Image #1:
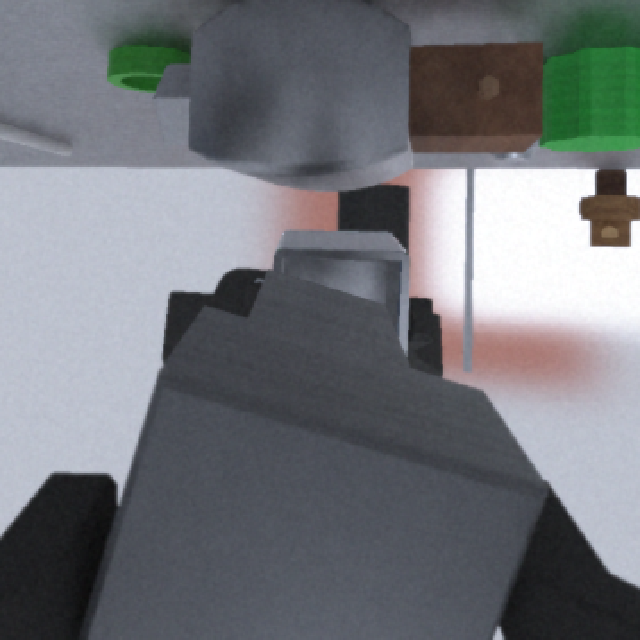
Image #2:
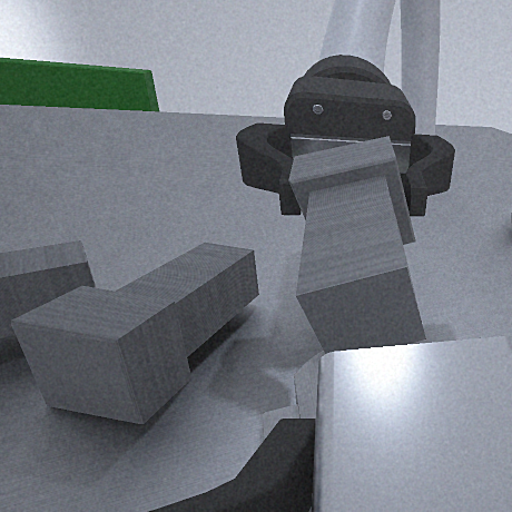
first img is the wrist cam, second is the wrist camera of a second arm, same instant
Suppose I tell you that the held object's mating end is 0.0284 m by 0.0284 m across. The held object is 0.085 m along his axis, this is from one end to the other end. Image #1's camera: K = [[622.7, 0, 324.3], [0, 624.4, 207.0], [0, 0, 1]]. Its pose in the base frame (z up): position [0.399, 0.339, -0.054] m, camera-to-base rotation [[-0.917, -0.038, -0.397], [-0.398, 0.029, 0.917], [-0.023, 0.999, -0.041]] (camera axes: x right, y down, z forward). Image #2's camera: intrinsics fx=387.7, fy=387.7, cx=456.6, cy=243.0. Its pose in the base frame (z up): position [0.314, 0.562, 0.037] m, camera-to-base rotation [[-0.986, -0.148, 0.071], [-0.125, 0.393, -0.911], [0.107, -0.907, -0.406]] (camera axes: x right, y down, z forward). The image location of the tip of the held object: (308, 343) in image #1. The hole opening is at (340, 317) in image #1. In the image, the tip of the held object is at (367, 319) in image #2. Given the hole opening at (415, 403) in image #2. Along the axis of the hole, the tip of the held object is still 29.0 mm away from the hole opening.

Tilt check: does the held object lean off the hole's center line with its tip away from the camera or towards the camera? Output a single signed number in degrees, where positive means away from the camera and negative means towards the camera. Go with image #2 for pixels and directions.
0
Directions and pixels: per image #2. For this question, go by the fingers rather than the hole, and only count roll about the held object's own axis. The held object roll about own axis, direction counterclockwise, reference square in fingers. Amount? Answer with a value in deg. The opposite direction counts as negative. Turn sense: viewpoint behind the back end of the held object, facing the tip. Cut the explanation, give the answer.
-16
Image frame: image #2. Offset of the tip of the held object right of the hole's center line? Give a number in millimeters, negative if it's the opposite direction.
-8.8
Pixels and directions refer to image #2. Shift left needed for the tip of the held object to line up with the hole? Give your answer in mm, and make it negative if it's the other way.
-8.8
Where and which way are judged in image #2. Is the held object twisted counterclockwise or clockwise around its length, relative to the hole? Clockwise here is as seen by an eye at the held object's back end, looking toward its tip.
clockwise
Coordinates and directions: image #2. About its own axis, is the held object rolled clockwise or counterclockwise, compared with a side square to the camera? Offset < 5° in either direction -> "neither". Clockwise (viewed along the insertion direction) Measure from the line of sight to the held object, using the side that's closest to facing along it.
clockwise
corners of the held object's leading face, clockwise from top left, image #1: (268, 268), (384, 304), (347, 416), (233, 381)
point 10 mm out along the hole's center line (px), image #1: (341, 327)
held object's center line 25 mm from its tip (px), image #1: (306, 384)
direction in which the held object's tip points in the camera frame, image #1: [-0.01, -0.10, 0.99]
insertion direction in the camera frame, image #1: [-0.01, -0.10, 0.99]
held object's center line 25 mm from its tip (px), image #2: (362, 265)
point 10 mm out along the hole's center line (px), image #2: (408, 367)
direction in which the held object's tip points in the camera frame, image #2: [0.25, 0.54, -0.80]
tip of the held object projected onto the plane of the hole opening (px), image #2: (375, 413)
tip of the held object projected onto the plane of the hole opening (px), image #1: (310, 310)
